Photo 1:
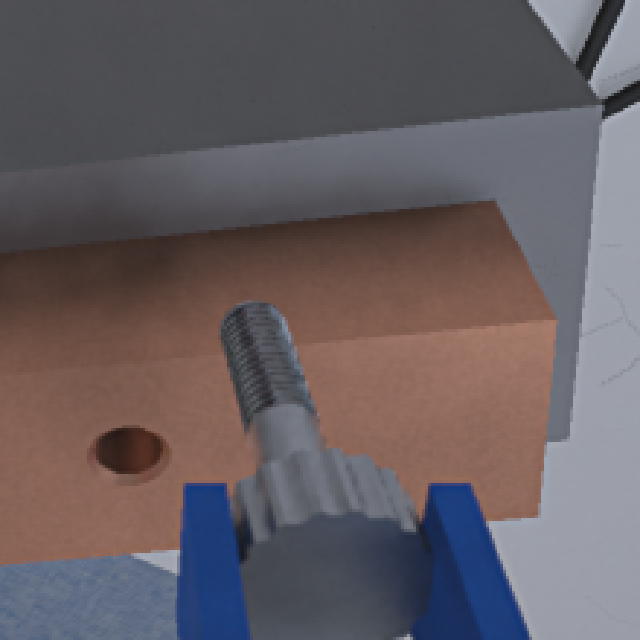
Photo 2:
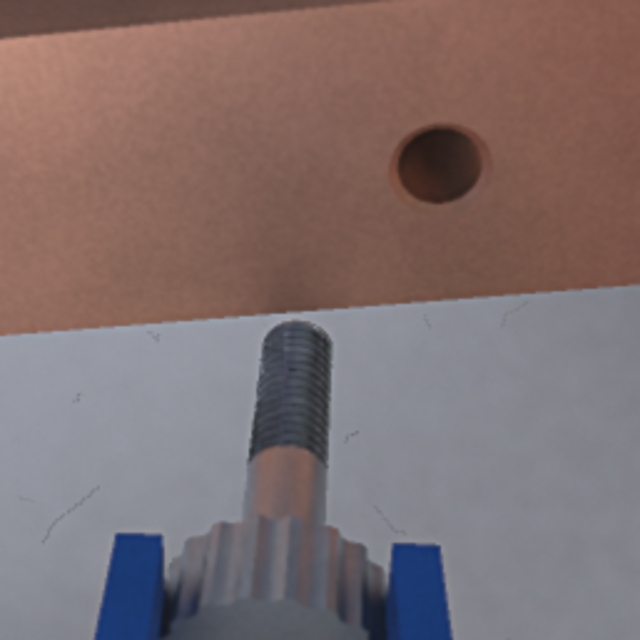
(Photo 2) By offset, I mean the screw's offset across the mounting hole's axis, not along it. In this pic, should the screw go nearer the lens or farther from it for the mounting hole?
Nearer
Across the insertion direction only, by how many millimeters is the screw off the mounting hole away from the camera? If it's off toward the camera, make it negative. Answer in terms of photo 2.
+20 mm
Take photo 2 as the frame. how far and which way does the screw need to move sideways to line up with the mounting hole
17 mm right
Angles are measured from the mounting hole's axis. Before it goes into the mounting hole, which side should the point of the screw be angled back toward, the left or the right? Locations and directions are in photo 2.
It should be angled back toward the left.
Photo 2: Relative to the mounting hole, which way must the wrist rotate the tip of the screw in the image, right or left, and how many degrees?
Left, 3 degrees
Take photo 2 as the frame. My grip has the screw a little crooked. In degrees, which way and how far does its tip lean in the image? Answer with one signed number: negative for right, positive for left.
-3°
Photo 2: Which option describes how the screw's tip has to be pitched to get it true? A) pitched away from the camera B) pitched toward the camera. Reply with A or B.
A
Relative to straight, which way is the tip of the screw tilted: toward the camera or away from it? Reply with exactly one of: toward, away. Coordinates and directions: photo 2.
toward
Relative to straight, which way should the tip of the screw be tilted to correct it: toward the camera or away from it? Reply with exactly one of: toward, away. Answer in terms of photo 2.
away
